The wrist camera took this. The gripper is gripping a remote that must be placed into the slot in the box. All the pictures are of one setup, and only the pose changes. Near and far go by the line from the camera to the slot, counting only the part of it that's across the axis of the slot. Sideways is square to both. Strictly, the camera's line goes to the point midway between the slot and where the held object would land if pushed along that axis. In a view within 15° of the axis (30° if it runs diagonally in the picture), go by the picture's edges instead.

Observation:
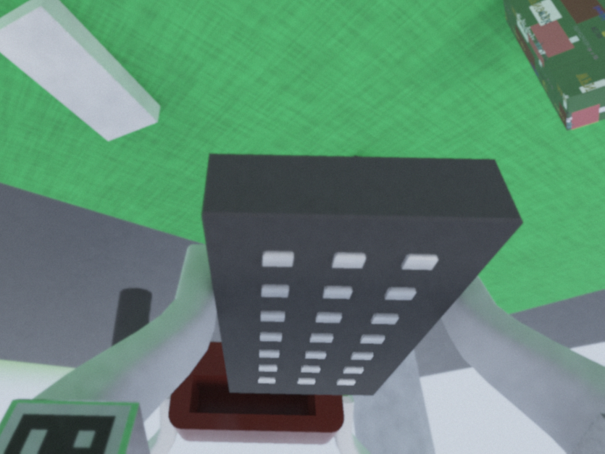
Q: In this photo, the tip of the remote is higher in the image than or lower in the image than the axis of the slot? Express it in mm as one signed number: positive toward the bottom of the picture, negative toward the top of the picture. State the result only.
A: -0.1
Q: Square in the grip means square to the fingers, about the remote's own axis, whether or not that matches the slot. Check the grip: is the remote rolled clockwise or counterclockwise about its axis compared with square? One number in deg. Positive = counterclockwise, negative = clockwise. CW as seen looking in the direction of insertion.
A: 0
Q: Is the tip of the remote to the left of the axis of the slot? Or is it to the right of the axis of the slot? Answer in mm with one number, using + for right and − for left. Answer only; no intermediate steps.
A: 16.2
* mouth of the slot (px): (253, 394)

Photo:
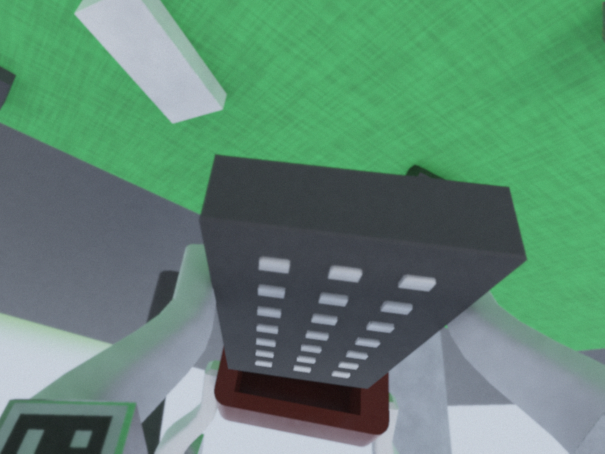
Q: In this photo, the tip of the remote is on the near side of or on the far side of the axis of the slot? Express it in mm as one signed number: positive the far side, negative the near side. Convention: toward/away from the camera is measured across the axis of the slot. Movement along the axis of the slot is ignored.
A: 1.3
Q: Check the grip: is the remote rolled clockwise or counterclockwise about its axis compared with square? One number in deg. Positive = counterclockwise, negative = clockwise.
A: -6
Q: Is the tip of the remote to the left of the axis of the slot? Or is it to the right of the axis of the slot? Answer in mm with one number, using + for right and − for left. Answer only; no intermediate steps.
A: -2.4
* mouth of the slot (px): (298, 384)

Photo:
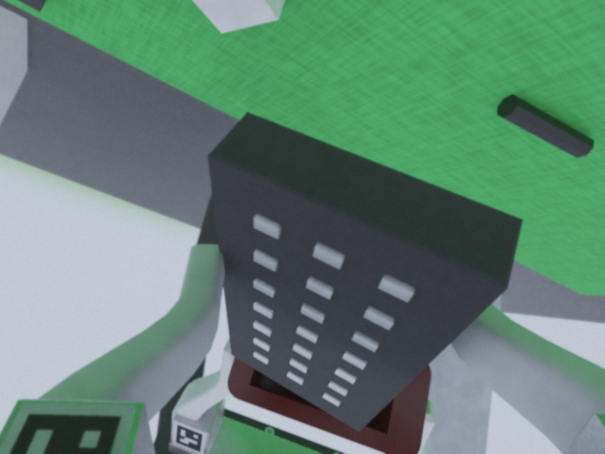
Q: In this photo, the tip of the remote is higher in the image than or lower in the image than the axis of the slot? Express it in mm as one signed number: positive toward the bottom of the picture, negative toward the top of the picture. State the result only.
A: -4.3
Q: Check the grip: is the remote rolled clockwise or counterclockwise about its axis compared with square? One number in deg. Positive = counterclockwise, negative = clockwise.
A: -29
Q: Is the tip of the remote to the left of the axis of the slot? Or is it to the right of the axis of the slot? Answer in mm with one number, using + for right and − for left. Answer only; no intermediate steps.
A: -7.0
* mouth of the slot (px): (321, 387)

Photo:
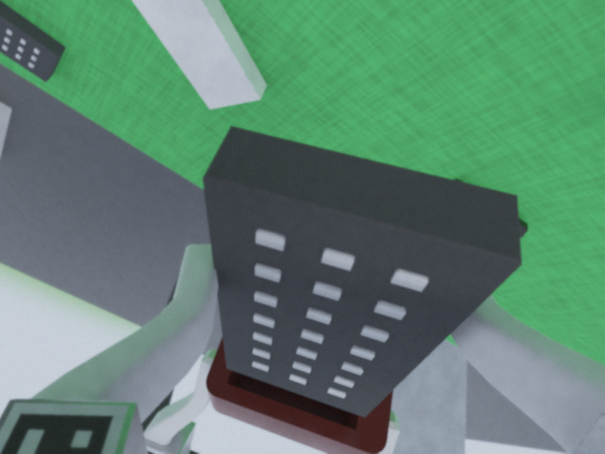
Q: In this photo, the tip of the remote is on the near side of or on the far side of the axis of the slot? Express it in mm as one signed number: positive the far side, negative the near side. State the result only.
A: 0.3
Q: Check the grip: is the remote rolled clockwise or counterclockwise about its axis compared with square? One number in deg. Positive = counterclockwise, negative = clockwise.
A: -17
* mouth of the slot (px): (294, 386)

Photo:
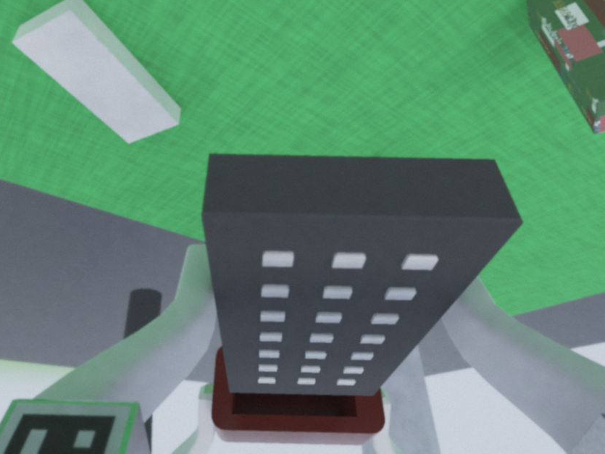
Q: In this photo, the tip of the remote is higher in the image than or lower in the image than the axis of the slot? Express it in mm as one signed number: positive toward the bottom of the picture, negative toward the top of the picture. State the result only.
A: 0.0
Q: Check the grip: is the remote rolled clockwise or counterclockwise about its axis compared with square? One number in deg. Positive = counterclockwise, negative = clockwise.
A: 0
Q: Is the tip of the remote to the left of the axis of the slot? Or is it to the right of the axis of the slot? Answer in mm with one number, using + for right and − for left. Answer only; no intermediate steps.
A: 0.0
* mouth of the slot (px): (293, 396)

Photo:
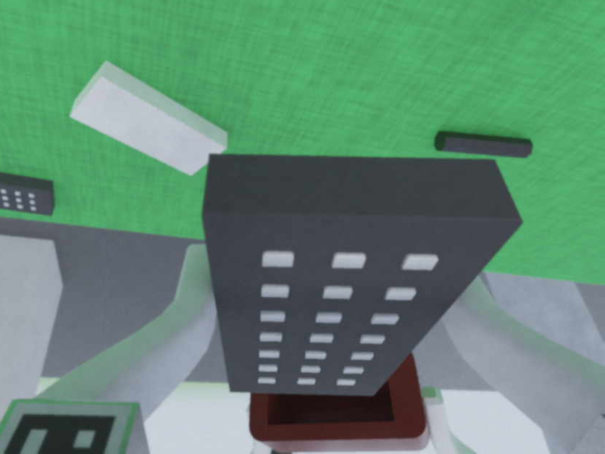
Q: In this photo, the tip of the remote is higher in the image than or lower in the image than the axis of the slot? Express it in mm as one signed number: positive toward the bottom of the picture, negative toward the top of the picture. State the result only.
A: -2.7
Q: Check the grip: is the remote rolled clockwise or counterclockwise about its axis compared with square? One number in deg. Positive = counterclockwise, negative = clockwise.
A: 0
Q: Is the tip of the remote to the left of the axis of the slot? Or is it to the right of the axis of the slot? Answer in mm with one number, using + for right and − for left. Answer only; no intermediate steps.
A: -2.2
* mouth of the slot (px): (327, 403)

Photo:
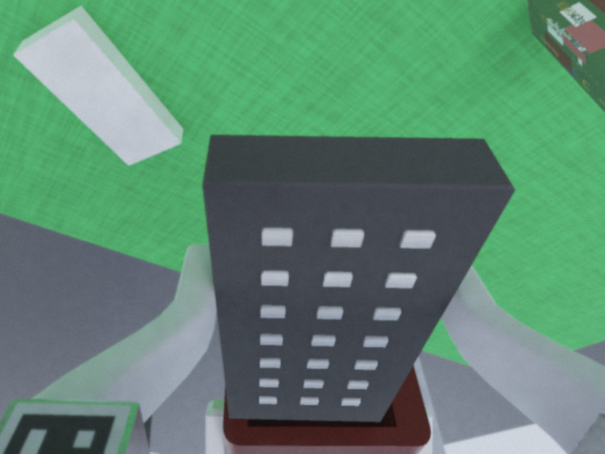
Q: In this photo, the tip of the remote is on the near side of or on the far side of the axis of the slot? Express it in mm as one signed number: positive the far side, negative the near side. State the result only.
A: -2.1
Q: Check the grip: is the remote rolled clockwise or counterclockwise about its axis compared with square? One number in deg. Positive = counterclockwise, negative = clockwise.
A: 0
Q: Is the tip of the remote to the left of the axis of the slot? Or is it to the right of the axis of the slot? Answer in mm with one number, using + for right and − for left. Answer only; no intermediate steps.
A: -5.7
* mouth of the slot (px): (320, 404)

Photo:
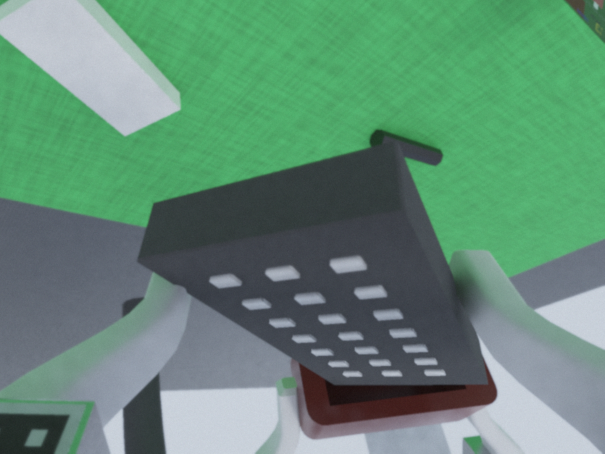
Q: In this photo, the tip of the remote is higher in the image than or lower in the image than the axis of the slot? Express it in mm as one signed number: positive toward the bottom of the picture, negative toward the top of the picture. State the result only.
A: -0.2
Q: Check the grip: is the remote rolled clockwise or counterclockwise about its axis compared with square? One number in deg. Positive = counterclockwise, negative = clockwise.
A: -5
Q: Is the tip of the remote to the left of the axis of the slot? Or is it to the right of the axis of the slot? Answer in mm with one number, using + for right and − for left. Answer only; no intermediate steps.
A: 0.2
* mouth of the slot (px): (392, 376)
